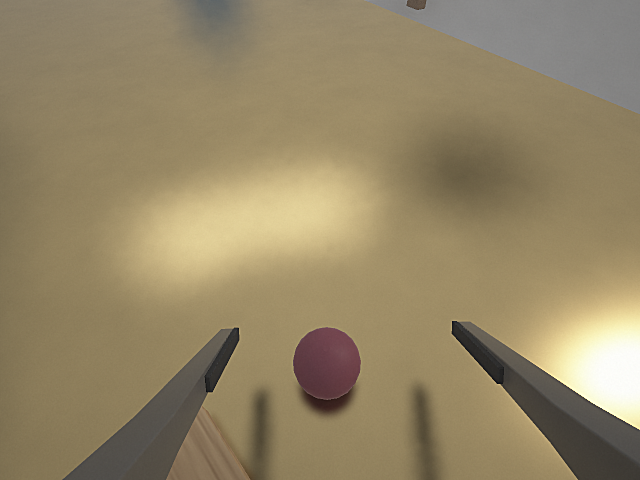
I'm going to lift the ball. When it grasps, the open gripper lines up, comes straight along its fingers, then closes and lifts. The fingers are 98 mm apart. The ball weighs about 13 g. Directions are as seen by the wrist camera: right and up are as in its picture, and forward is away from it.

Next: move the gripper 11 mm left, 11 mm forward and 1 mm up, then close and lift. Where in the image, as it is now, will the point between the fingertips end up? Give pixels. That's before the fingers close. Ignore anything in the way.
(321, 323)

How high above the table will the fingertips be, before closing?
36 mm

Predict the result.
The fingers miss it, and close on air.
